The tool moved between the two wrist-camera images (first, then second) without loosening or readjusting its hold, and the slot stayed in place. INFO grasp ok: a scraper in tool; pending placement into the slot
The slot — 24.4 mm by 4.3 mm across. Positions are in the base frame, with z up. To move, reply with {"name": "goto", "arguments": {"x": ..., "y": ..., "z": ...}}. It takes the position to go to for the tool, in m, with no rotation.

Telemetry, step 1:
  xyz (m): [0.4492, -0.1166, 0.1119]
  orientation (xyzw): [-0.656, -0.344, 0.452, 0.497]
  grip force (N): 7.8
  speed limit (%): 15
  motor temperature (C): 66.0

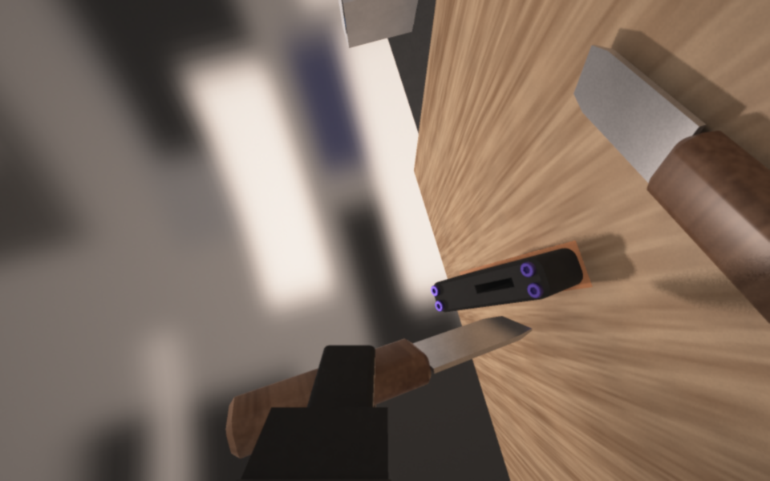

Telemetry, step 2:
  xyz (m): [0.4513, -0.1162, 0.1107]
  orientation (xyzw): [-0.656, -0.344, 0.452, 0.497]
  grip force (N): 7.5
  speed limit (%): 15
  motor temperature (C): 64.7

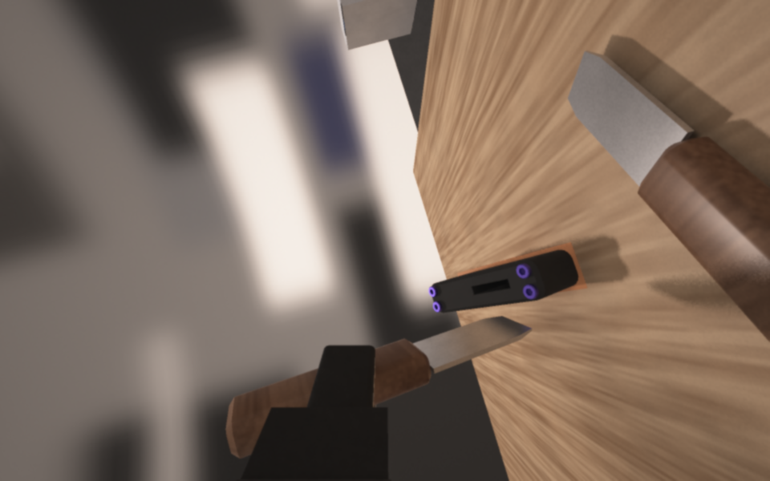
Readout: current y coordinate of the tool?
-0.1162 m
